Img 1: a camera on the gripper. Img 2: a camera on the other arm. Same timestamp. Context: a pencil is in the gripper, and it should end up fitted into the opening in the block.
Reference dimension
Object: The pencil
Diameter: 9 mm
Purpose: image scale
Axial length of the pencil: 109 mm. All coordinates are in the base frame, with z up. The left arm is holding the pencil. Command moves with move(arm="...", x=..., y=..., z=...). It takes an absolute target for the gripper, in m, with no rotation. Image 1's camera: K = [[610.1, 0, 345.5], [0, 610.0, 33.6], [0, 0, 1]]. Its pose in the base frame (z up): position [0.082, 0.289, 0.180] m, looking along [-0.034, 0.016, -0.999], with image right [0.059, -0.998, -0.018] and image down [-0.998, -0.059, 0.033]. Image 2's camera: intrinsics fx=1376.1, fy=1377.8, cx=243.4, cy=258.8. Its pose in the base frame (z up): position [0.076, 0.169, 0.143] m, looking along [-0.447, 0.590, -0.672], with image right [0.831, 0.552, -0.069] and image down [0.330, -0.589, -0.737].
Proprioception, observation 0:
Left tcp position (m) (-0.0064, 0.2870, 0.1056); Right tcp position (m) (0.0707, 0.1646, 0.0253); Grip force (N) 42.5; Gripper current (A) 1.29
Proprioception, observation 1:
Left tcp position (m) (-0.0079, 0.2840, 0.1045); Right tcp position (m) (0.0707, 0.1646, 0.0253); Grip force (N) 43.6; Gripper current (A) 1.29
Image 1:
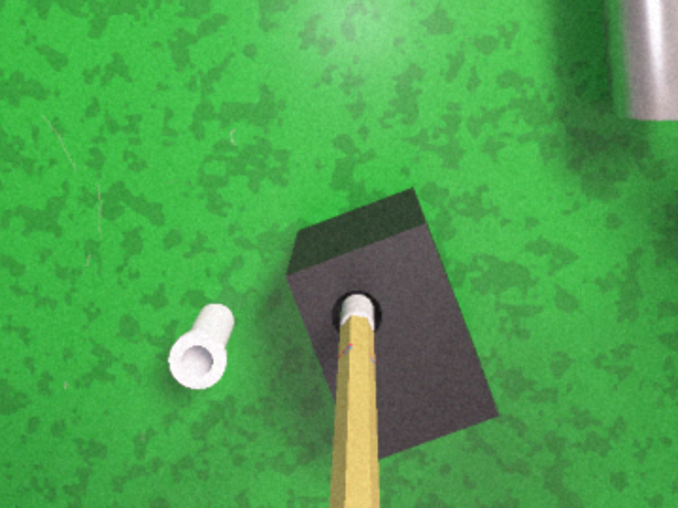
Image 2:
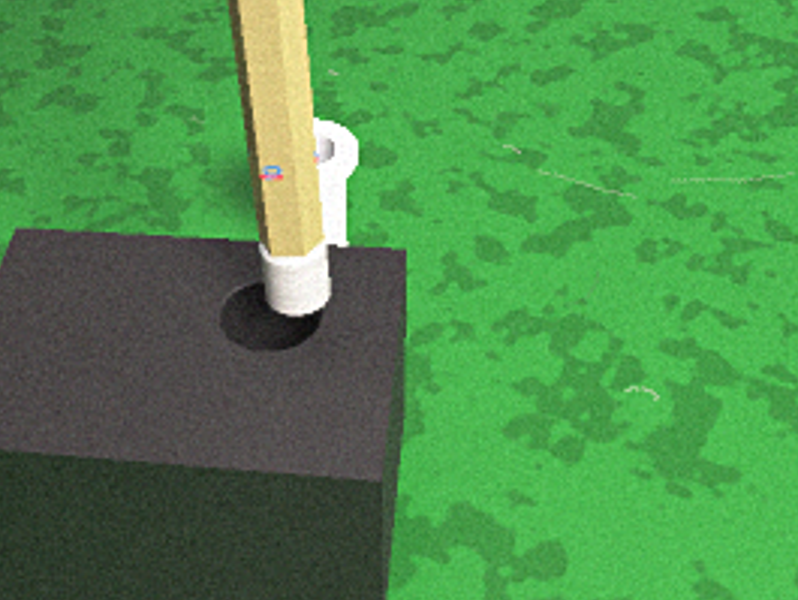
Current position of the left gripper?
(-0.0079, 0.2840, 0.1045)

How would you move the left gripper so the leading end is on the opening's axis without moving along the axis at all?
move(arm="left", x=-0.0128, y=0.2838, z=0.1045)

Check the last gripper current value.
1.29 A

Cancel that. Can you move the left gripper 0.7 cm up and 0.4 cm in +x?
move(arm="left", x=-0.0039, y=0.2840, z=0.1115)

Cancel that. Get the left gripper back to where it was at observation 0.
move(arm="left", x=-0.0064, y=0.2870, z=0.1056)
